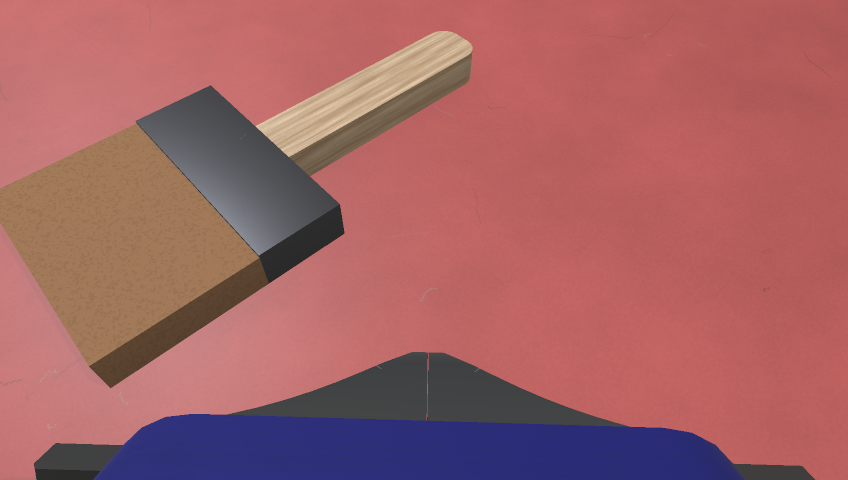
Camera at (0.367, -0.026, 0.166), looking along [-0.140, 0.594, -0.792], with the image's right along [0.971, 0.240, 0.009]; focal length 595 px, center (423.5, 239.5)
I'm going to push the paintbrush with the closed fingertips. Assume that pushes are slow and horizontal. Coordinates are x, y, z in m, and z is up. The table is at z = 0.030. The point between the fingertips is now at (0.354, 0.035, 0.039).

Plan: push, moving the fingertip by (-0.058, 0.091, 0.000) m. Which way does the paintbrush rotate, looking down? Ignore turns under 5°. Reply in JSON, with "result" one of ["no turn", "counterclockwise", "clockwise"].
{"result": "counterclockwise"}
